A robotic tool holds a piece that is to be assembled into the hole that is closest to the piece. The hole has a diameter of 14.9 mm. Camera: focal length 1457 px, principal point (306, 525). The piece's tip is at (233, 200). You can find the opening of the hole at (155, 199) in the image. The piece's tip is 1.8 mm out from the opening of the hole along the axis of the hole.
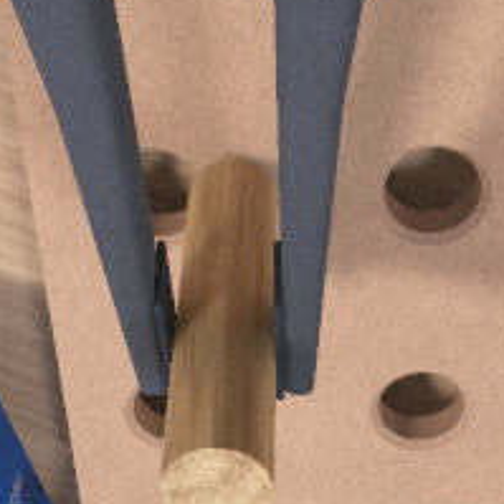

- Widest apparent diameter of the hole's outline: 99 px
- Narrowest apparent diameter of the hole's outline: 85 px
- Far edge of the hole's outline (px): (151, 240)
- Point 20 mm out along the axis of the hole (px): (144, 273)
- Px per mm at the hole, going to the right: 6.6
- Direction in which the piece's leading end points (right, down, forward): [-0.01, -0.67, 0.74]
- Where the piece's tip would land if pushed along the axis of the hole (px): (233, 193)
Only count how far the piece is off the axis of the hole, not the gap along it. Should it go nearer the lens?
No
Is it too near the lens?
Yes
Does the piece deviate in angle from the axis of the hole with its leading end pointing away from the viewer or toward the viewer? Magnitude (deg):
1° away
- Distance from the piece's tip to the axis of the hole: 12.0 mm
